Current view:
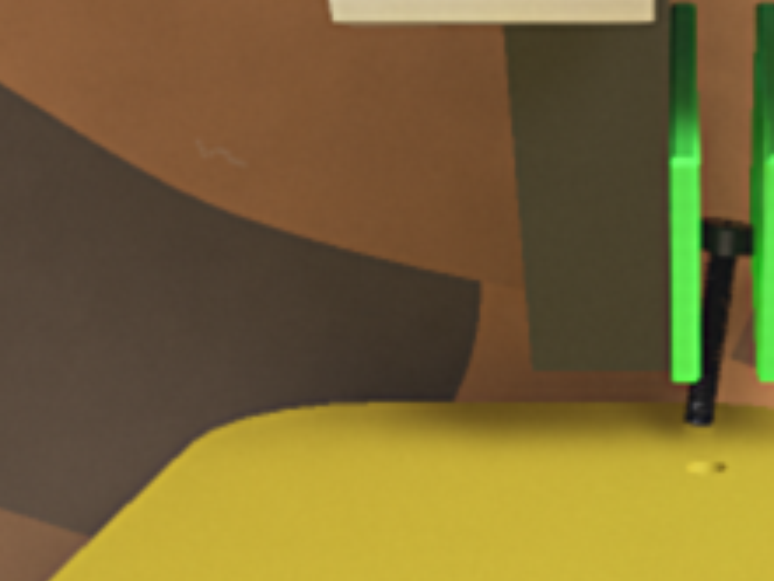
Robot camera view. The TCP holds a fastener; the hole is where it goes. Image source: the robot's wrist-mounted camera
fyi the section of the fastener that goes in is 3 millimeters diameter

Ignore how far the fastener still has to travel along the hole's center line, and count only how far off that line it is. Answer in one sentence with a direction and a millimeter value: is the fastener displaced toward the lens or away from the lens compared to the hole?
It is displaced 7 mm away from the lens.

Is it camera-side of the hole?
No.

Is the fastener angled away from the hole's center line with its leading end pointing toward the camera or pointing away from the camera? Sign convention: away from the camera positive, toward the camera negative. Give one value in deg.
0

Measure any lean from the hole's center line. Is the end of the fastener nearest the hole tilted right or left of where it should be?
left

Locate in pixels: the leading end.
(698, 422)

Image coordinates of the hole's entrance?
(706, 467)

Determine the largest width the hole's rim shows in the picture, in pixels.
41 px

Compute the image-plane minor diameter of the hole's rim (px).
12 px

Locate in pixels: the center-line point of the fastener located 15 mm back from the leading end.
(721, 267)

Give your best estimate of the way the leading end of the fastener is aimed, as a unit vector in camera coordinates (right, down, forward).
[-0.14, 0.98, 0.16]

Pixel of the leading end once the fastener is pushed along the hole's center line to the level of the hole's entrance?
(698, 445)

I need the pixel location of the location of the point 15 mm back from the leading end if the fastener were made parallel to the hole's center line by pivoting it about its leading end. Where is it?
(697, 265)

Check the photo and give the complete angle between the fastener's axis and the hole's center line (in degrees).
8°
